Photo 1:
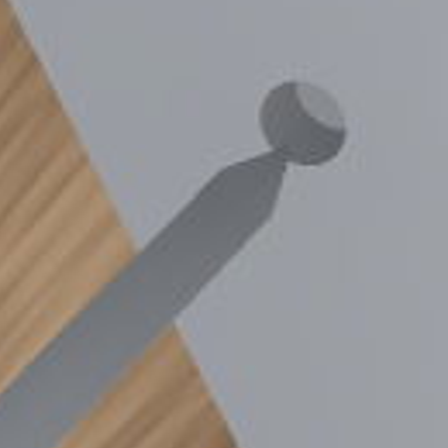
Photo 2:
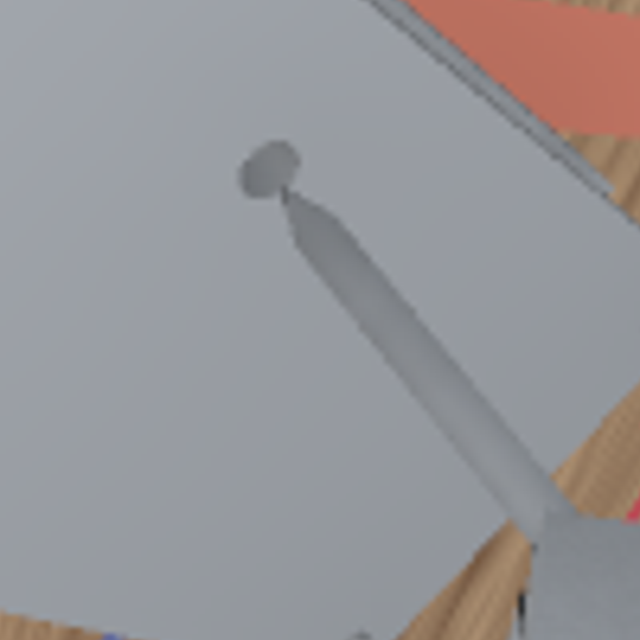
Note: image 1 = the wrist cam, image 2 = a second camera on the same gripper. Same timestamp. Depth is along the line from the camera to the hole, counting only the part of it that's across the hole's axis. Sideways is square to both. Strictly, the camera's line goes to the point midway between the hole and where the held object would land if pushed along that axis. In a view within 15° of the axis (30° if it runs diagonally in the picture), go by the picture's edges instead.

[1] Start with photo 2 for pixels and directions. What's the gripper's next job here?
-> It's lined up and straight, so push it straight in.
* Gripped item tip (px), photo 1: (286, 151)
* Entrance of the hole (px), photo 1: (302, 123)
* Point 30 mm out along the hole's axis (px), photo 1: (34, 401)
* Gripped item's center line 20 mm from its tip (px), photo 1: (113, 331)
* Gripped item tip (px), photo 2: (281, 189)
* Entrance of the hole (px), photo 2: (269, 170)
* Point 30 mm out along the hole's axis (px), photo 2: (483, 435)
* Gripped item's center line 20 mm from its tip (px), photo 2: (421, 362)
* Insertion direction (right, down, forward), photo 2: [-0.54, -0.71, 0.45]
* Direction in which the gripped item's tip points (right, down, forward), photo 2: [-0.54, -0.71, 0.45]
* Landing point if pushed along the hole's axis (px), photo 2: (265, 168)
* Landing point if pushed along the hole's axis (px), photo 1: (306, 130)
